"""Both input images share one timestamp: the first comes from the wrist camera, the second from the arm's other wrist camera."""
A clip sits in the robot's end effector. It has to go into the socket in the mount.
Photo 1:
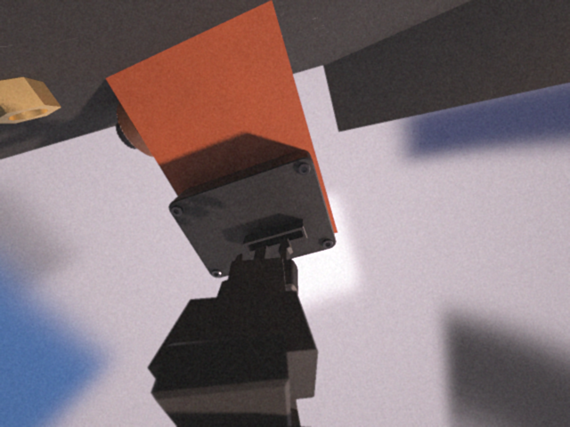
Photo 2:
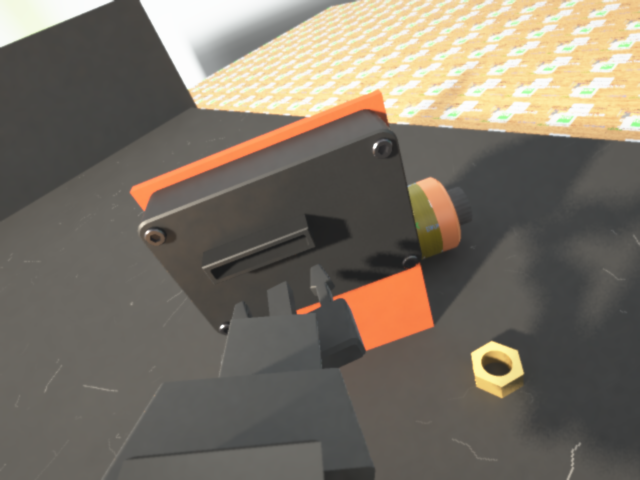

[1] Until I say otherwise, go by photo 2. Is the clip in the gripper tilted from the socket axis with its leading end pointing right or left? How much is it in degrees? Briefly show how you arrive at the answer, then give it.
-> Leading end at (279, 289)
10 mm back along its center line: (283, 312)
If it were straight, that would be at (282, 313)
The difference has a component of 0.4 px right
At about 3.62 px/mm, that's 0.4 / 3.62 = 0.1 mm
Its rear end leans asin(0.1 / 10) = 1° that way, so its leading end points left
=> Left, 1°
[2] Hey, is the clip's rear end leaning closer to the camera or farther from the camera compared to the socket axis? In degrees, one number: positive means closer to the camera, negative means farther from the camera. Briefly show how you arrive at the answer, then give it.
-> Leading end at (279, 289)
10 mm back along its center line: (283, 312)
If it were straight, that would be at (282, 313)
The difference has a component of 1.3 px closer to the camera
At about 2.5 px/mm, that's 1.3 / 2.5 = 0.5 mm
Its rear end leans asin(0.5 / 10) = 3° that way, so its leading end points farther from the camera
=> +3
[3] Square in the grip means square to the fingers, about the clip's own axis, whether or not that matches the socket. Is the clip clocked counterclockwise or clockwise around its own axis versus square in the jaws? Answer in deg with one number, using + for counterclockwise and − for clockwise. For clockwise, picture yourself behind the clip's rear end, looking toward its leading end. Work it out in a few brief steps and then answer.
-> Across its leading end, its midline runs from (237, 309) to (322, 268)
Square in the fingers, that would run from (231, 296) to (326, 282)
So it's rolled about 23° counterclockwise
=> +23
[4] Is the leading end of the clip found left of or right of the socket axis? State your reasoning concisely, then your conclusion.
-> Leading end at (279, 289), socket at (259, 257)
Gap along the axis ≈ 12.1 mm
Pushed straight in, it lands at (276, 263)
Its miss has a component of 16.1 px right
Scale that way ≈ 3.14 px/mm
Offset = 16.1 / 3.14 = 5.1 mm
=> Right
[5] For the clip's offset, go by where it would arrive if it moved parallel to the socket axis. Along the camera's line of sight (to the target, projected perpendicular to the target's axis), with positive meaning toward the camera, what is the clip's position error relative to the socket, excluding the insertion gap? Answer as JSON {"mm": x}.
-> {"mm": -3.2}
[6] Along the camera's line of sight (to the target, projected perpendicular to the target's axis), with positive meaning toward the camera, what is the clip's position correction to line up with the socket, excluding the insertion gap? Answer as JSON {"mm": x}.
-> {"mm": 3.2}
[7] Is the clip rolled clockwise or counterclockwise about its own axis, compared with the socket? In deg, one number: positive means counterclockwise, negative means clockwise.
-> +6
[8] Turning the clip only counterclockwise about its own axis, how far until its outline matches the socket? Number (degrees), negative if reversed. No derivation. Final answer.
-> -6
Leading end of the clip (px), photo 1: (263, 249)
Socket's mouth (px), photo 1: (274, 241)
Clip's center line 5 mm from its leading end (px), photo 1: (262, 255)
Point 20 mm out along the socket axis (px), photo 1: (272, 264)
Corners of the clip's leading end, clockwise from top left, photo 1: (236, 255), (287, 237), (290, 243), (241, 260)
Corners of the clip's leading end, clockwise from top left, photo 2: (234, 305), (319, 263), (325, 273), (241, 313)
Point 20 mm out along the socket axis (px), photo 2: (263, 302)
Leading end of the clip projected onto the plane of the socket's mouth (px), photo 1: (265, 236)
